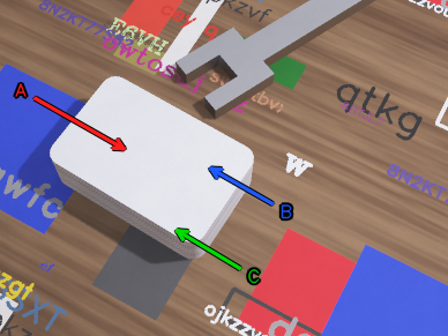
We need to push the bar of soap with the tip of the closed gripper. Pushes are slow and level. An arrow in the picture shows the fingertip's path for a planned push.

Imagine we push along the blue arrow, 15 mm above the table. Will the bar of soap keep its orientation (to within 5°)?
No

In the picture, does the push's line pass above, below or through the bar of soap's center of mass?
Above it

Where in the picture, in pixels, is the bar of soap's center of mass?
(153, 166)

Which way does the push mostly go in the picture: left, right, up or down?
left
